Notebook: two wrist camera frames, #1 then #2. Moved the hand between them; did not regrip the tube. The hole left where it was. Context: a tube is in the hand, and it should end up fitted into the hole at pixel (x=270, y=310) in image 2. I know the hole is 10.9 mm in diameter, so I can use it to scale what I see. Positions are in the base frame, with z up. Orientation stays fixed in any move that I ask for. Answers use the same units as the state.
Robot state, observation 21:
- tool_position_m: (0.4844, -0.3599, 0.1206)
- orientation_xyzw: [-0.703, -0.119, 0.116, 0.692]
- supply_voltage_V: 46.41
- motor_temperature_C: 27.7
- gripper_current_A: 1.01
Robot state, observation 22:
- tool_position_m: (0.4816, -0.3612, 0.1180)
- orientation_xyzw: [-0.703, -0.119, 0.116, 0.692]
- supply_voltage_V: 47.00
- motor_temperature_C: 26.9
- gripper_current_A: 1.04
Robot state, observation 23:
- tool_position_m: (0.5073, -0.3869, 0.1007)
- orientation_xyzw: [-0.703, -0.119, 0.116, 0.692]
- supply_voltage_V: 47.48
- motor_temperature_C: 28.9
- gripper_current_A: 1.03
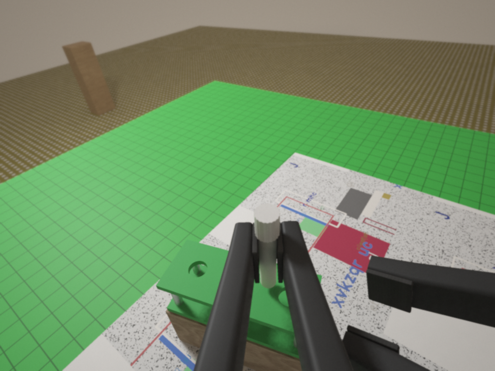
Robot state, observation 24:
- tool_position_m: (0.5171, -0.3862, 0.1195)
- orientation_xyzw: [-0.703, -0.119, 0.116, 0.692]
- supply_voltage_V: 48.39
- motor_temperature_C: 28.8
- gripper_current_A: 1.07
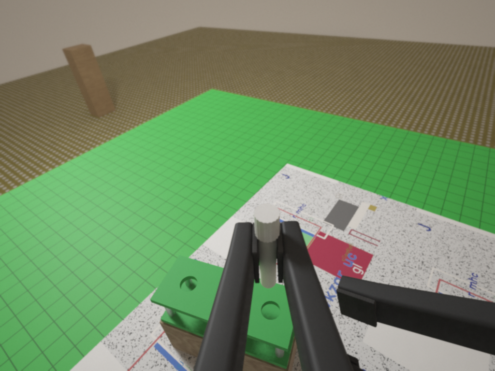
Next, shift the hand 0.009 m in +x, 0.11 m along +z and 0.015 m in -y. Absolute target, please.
(0.5261, -0.4012, 0.2295)
